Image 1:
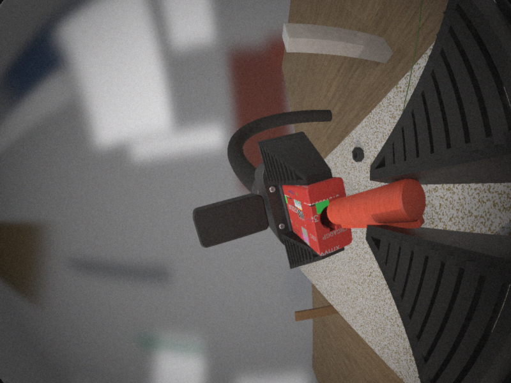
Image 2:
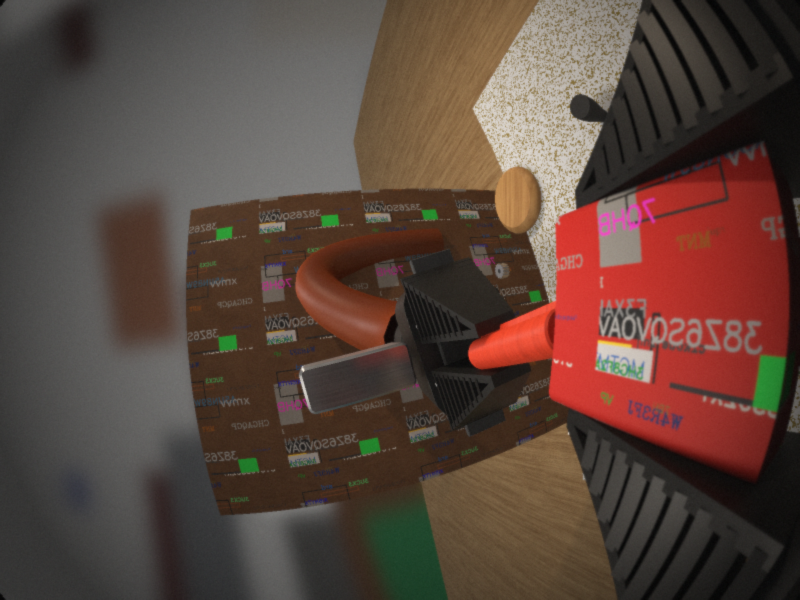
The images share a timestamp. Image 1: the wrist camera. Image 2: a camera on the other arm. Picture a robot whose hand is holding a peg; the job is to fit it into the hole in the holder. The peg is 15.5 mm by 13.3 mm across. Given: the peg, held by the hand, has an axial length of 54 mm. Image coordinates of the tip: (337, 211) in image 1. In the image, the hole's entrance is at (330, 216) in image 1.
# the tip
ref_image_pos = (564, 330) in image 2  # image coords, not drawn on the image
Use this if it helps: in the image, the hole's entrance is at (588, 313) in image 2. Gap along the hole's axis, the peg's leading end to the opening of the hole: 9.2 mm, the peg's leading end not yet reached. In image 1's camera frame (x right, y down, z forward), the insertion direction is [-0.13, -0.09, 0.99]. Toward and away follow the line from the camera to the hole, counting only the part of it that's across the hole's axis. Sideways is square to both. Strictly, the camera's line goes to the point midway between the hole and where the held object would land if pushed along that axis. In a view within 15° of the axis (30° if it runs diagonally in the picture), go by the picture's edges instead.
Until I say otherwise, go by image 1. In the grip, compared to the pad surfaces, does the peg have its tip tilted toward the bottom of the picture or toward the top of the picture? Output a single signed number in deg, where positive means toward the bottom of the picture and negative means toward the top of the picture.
8

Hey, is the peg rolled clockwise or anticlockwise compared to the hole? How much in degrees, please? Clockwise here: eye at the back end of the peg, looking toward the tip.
9° anticlockwise

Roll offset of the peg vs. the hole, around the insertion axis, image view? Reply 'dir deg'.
ccw 9

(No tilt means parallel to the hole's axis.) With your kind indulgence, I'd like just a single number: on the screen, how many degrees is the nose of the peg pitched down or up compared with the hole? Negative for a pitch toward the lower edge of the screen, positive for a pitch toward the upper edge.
-12°

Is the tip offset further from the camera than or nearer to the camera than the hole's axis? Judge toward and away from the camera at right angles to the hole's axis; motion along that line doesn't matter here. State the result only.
nearer

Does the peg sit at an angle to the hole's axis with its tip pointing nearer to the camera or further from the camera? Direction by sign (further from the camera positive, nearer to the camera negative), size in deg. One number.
9

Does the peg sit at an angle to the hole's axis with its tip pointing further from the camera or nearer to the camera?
further
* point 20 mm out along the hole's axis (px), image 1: (350, 225)
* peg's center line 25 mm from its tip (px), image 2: (518, 344)
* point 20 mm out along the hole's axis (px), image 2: (542, 311)
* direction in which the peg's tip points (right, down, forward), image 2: [0.18, -0.27, -0.95]
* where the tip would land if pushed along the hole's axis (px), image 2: (587, 333)
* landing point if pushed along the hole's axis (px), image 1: (329, 208)

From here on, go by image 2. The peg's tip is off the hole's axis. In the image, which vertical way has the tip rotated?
Up
